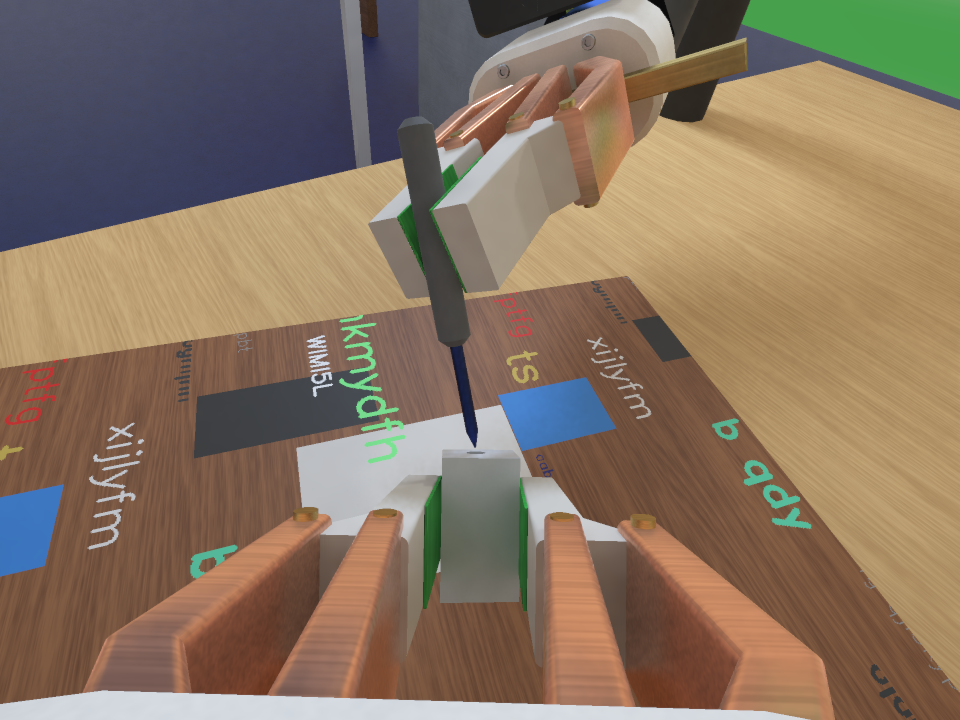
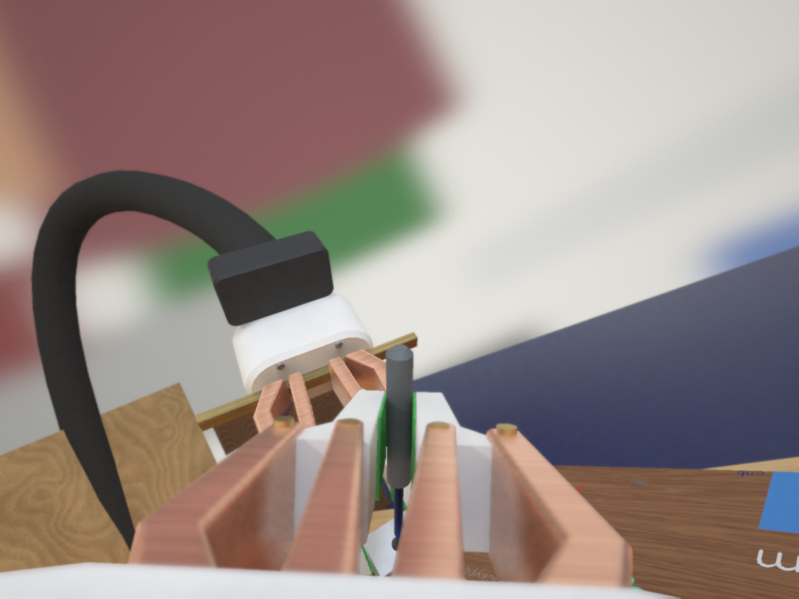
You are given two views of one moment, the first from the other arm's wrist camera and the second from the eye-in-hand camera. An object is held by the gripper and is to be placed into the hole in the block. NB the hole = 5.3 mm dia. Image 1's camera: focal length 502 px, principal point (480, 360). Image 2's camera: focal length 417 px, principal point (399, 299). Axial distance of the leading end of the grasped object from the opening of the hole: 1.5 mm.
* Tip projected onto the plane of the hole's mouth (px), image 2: (398, 543)
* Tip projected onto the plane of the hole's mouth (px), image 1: (475, 452)
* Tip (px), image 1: (475, 447)
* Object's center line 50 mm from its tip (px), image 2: (399, 438)

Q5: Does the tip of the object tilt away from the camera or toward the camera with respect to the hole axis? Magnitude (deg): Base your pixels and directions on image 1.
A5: Away, 18 degrees

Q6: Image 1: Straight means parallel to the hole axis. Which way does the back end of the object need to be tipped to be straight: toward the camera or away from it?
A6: The back end needs to be tipped away from the camera.
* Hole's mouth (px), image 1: (475, 452)
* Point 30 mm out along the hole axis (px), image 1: (477, 345)
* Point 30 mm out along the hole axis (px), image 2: (397, 515)

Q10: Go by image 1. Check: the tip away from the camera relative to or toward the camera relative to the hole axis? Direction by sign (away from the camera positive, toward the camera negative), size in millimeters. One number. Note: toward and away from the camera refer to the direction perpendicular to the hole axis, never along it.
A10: -0.1

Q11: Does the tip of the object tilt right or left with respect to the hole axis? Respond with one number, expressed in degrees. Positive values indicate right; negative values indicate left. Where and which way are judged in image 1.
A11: 10

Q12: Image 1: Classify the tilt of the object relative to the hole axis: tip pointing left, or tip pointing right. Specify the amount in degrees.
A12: Right, 10 degrees
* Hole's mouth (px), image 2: (398, 543)
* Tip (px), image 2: (398, 541)

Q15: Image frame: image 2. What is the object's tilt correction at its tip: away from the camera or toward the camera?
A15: The tip needs 21° away from the camera.

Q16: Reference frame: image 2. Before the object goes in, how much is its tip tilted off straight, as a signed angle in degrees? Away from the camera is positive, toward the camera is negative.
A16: -21°
